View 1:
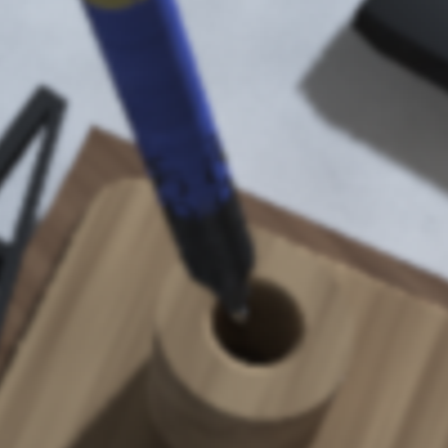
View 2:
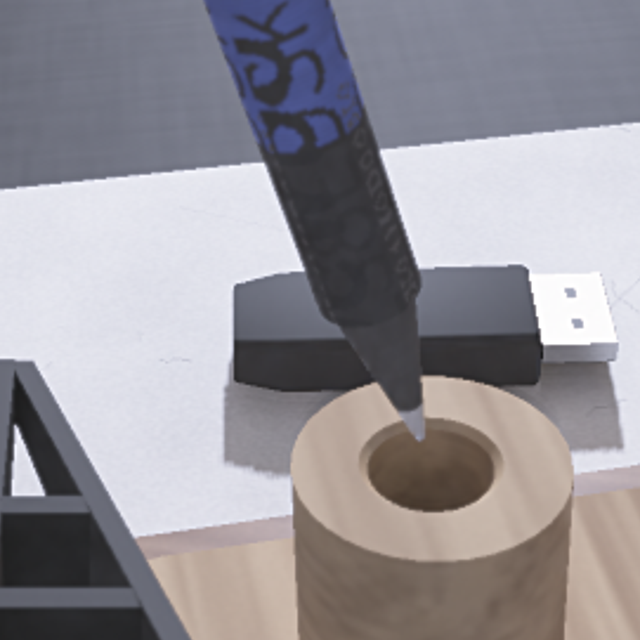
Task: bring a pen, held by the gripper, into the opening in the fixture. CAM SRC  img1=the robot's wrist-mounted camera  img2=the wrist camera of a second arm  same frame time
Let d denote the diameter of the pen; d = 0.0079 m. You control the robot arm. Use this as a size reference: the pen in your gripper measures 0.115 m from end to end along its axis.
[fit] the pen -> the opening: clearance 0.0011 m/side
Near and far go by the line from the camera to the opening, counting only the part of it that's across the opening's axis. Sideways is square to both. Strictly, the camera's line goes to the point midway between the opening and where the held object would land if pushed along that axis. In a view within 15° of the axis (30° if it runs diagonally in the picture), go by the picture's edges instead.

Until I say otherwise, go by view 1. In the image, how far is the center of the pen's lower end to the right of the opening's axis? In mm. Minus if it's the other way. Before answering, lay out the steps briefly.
Leading end at (241,318), opening at (254,323)
Gap along the axis ≈ 4.6 mm
Pushed straight in, it lands at (237,332)
Its miss has a component of 14.2 px to the left
Scale that way ≈ 9.1 px/mm
Offset = 14.2 / 9.1 = 1.6 mm
Final answer: -1.6

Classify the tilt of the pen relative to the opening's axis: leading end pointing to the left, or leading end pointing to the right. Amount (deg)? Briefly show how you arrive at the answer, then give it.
Leading end at (241,318)
50 mm back along its center line: (156,78)
If it were straight, that would be at (293,126)
The difference has a component of 146.3 px to the left
At about 11.48 px/mm, that's 146.3 / 11.48 = 12.7 mm
Its back end leans asin(12.7 / 50) = 15° that way, so its leading end points to the right
Final answer: 15° right

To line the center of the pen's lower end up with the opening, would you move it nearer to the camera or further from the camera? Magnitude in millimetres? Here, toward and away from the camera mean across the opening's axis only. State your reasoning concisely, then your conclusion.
View 1: leading end at (241,318), opening at (254,323)
View 2: leading end at (420,436), opening at (430,463)
Let g be the gap along the axis, d the offset away from view 1's camera, and s the offset to the right in view 1
s ≈ -1.6 mm
In view 1 it looks 0.0 mm out along the axis: 0.35 g + 0.94 d + 0.01 s = 0.0
In view 2 it looks 2.1 mm out along the axis: 0.76 g + 0.61 d + 0.24 s = 2.1
Solving: g = 4.6 mm, d = -1.7 mm
Final answer: 1.7 mm further

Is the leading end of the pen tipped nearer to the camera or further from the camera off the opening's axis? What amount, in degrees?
2° nearer
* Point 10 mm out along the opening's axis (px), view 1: (263,292)
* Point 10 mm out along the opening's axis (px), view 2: (431,364)
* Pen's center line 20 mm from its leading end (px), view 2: (351,239)
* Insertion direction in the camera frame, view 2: [0.09, 0.83, 0.55]
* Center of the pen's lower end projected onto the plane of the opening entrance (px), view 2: (420,481)
